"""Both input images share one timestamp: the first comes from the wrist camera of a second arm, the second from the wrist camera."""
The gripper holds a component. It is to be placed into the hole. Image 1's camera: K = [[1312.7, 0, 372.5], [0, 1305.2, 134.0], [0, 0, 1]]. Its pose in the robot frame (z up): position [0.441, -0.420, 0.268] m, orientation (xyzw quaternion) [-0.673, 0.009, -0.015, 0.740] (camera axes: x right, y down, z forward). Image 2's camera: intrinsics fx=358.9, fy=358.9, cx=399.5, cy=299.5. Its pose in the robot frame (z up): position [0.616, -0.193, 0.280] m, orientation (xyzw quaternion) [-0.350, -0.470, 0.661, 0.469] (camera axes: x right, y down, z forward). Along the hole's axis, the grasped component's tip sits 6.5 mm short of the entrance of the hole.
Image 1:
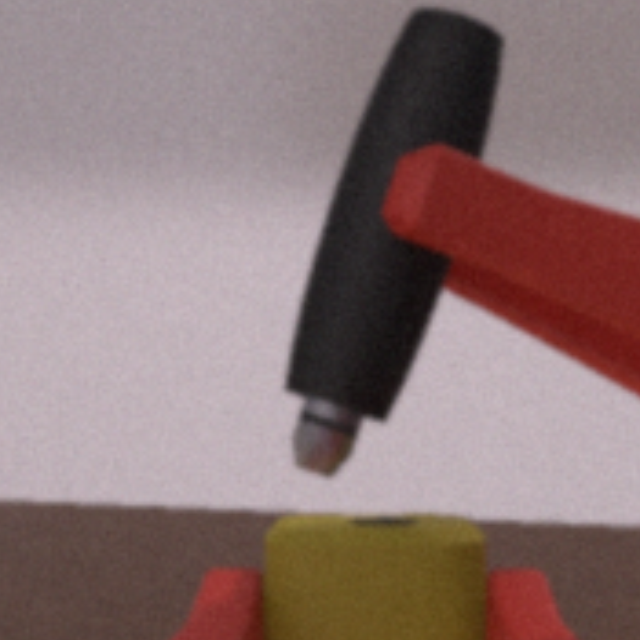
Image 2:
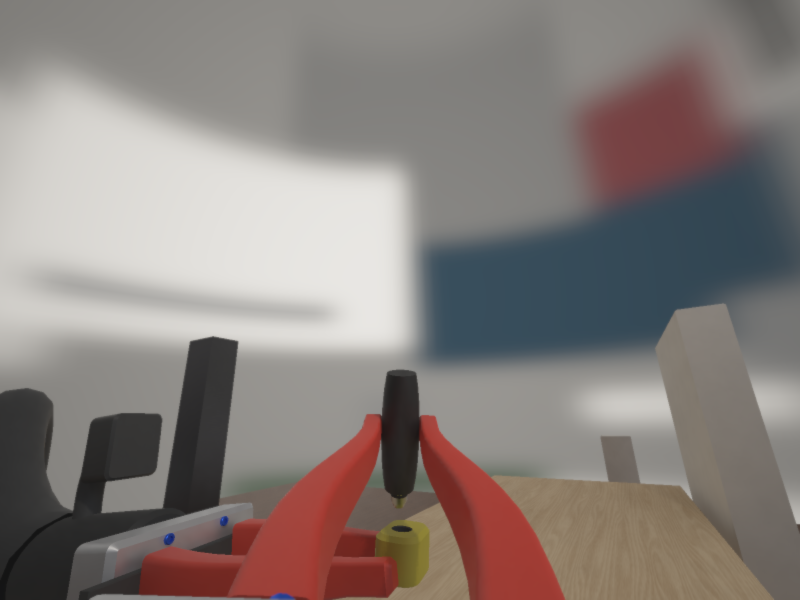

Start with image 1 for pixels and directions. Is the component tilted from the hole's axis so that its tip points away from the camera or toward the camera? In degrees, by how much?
Toward, 5 deg
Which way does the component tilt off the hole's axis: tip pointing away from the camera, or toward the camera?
Toward
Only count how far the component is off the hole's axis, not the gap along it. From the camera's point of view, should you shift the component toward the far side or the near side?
The far side
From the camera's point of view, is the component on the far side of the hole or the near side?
The near side
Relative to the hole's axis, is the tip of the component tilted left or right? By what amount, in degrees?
Left, 18 deg
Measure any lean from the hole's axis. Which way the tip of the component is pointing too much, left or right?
It points too much to the left.
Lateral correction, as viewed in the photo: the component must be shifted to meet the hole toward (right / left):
Right
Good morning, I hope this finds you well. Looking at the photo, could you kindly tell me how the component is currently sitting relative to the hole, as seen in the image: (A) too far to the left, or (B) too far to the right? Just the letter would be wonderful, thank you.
A
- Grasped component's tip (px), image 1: (313, 473)
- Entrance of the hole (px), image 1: (384, 521)
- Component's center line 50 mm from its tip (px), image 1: (431, 107)
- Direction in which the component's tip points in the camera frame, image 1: [-0.31, 0.92, -0.24]
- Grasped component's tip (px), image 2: (398, 505)
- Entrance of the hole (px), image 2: (401, 528)
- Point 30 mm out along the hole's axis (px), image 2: (405, 453)
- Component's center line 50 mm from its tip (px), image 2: (401, 398)
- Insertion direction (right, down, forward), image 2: [-0.05, 0.95, -0.30]
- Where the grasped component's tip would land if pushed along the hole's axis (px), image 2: (398, 521)
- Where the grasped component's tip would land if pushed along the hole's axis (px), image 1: (312, 526)
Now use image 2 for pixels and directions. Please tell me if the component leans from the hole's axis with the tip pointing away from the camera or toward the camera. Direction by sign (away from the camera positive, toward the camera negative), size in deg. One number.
+19
